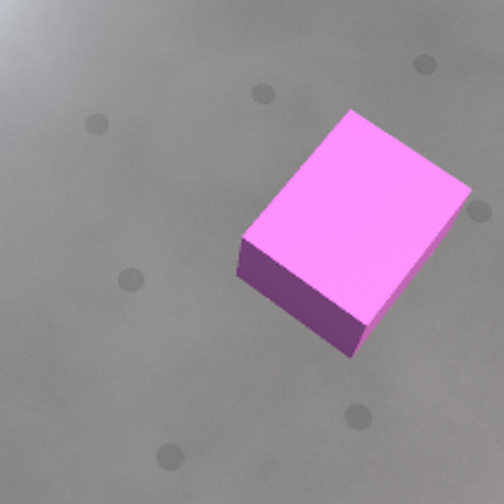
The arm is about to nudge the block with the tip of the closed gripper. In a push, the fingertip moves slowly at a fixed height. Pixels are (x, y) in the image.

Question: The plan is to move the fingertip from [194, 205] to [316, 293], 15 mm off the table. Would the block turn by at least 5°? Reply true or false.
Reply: true
